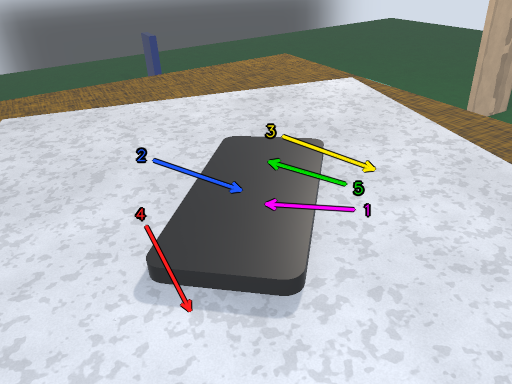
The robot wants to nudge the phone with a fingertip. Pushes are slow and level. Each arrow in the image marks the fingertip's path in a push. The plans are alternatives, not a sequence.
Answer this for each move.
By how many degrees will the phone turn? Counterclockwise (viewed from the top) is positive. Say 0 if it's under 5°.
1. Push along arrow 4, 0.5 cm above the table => 12
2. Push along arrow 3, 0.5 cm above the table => -29
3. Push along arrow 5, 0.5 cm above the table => 28
